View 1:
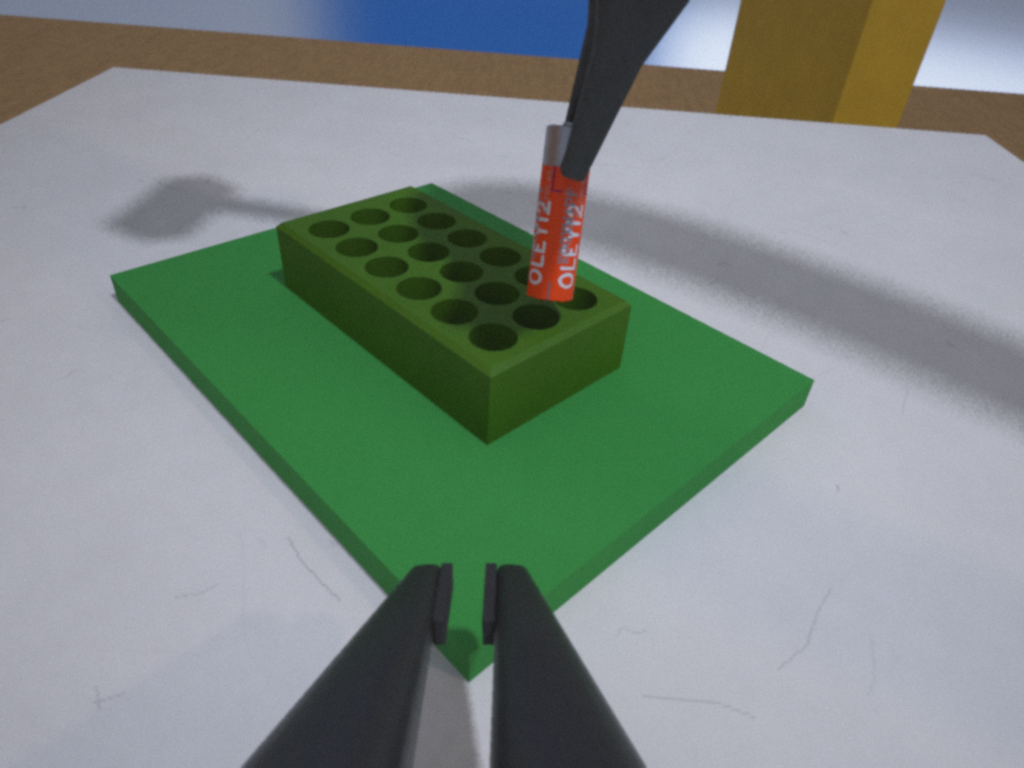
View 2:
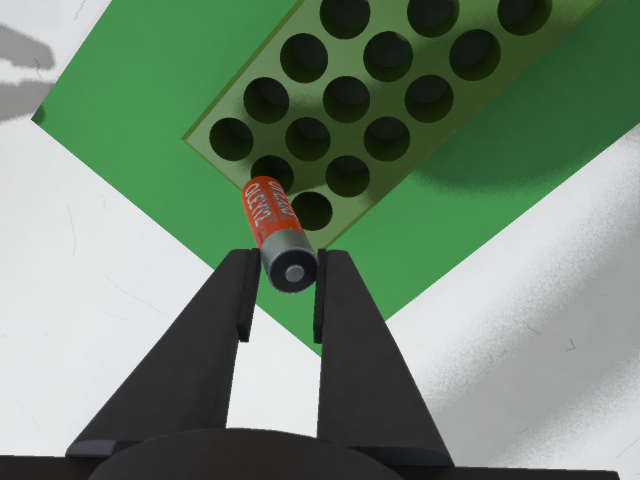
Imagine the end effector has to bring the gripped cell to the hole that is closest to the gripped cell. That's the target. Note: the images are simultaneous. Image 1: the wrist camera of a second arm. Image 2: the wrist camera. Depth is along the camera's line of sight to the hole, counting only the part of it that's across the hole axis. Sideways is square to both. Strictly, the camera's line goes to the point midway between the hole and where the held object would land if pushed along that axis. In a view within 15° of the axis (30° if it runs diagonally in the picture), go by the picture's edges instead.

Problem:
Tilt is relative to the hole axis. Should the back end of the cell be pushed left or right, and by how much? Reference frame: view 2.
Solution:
Left, 20°

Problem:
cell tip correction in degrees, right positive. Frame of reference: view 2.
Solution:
20

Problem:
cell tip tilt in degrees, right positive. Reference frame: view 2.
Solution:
-20

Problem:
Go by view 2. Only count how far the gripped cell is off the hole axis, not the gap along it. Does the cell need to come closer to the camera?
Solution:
Yes.

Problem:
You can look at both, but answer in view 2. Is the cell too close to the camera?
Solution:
No.

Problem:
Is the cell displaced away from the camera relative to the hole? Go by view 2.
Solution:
Yes
